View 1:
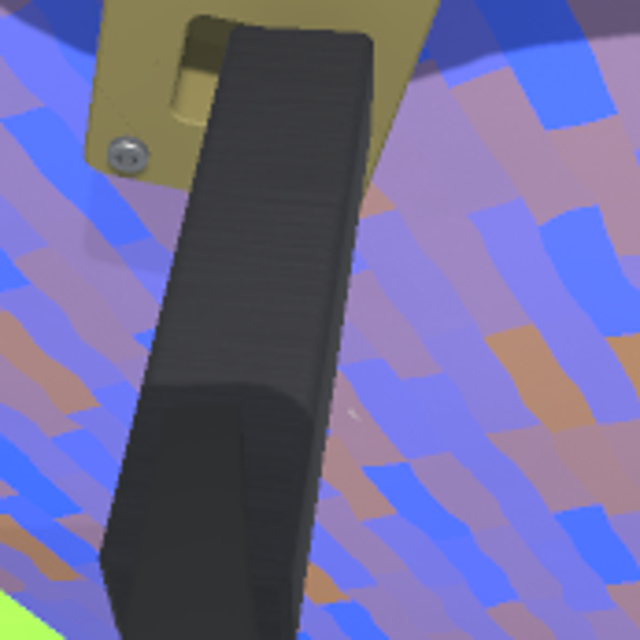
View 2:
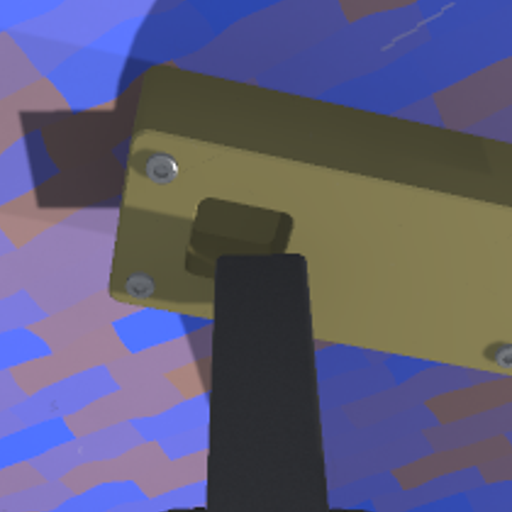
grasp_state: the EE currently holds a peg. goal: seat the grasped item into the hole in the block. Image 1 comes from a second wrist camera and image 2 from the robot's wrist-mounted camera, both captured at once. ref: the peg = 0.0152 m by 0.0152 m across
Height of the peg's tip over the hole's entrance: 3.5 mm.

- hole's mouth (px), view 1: [248, 82]
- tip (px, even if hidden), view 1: [302, 79]
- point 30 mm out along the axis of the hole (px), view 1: [214, 289]
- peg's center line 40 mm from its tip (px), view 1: [245, 373]
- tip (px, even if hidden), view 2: [261, 289]
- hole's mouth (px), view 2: [237, 245]
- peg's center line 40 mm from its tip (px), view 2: [265, 454]
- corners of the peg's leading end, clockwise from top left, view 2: [220, 256], [301, 255], [299, 320], [223, 321]
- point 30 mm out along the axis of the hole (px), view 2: [232, 364]
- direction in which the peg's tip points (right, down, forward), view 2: [0.00, -0.68, 0.73]
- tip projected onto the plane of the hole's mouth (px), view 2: [261, 276]
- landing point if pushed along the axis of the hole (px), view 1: [305, 57]
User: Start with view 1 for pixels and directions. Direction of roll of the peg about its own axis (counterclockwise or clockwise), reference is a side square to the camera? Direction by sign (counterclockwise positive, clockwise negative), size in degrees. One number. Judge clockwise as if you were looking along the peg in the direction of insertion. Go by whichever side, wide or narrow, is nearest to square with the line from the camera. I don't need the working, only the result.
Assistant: +9
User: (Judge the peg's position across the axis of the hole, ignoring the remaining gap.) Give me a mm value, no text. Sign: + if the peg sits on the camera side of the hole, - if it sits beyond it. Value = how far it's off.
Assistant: 4.9
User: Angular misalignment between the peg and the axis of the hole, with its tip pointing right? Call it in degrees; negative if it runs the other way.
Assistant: +2
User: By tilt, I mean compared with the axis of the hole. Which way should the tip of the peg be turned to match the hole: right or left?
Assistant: Left
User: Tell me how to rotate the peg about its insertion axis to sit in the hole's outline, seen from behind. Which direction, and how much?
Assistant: Clockwise, 14 degrees
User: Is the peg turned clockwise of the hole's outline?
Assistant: No.
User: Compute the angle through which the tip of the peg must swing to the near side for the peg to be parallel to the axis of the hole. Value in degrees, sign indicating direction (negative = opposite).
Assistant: +1
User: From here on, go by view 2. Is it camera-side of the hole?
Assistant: No.
